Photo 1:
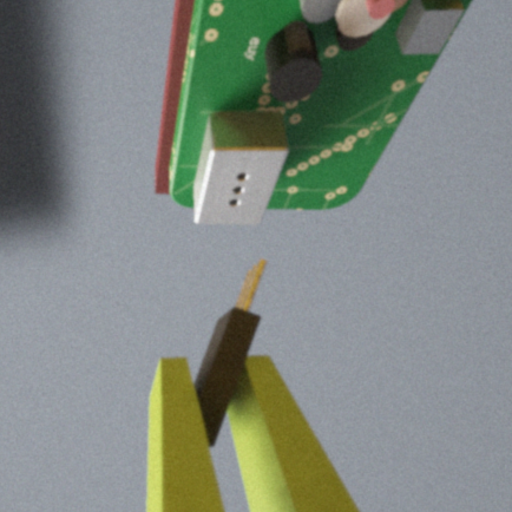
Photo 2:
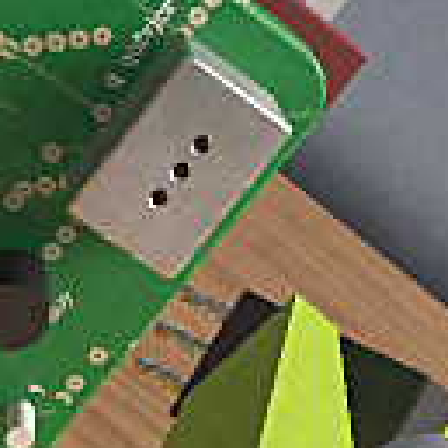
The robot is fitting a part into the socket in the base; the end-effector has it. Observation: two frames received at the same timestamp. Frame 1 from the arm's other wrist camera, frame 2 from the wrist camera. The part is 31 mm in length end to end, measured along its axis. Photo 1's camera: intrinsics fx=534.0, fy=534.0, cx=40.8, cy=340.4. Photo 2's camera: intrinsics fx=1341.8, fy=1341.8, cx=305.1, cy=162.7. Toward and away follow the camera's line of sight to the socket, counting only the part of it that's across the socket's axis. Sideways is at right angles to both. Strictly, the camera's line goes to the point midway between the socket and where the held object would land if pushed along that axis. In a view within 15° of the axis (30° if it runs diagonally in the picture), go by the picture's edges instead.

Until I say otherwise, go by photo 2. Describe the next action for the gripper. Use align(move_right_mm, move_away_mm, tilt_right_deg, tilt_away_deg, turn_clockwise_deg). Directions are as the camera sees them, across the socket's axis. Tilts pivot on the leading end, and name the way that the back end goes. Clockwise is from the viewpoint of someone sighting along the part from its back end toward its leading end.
align(5.0, -4.2, -28, -1, -4)
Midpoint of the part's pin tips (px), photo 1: [257, 266]
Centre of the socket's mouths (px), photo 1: [238, 190]
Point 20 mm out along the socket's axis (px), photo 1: [245, 272]
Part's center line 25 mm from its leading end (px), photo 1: [205, 407]
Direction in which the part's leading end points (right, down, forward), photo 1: [0.37, -0.93, 0.07]
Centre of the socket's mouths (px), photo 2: [180, 172]
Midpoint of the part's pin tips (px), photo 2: [161, 327]
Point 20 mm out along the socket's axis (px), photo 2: [203, 253]
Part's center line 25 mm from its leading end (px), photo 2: [350, 432]
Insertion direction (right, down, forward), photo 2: [-0.19, -0.35, 0.92]
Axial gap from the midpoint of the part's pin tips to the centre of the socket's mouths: 24 mm
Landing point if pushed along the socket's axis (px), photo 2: [140, 220]
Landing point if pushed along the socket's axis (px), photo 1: [246, 165]
